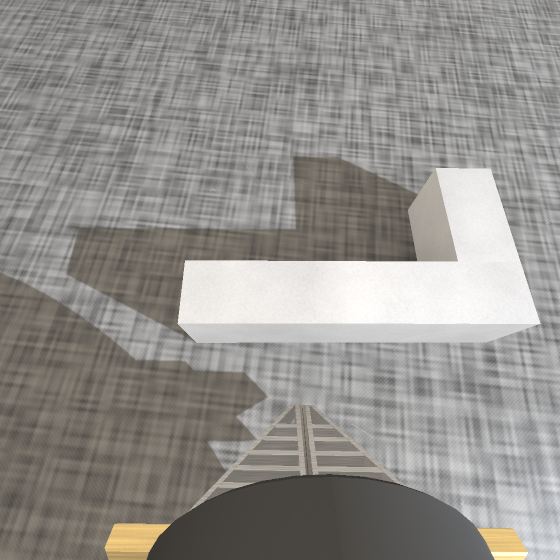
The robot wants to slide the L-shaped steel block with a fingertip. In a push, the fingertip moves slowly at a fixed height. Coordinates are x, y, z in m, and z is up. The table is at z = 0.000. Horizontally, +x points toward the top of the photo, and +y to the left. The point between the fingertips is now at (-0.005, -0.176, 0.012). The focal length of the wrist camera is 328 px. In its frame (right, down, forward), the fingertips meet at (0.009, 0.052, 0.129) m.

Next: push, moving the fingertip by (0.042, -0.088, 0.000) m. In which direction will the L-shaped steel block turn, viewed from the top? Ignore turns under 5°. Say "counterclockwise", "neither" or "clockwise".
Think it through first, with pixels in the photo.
The push goes from (301, 411) to (493, 312).
In the photo, it goes mostly right.
The center of mass is at (378, 284). Projected to the push's height, it's at (375, 288).
The push's line passes below the center of mass.
Pushing right, below the center of mass, turns it counterclockwise.
Answer: counterclockwise

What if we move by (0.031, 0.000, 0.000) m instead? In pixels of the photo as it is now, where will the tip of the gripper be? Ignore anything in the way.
(299, 334)

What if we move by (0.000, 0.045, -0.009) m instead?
(192, 412)

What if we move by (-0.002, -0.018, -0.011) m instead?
(342, 416)

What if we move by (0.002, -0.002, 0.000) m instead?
(305, 406)
